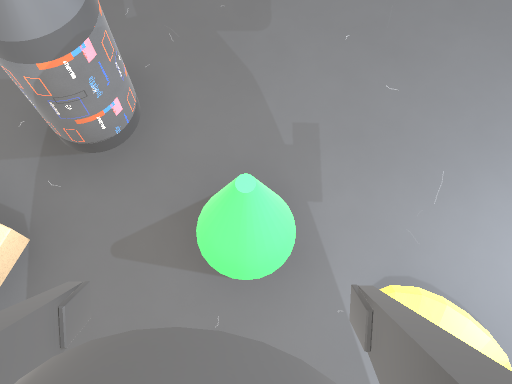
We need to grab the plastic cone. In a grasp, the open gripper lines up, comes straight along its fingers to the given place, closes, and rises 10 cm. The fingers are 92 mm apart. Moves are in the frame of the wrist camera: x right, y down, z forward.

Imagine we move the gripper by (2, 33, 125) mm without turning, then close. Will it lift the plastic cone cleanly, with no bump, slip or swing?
No.
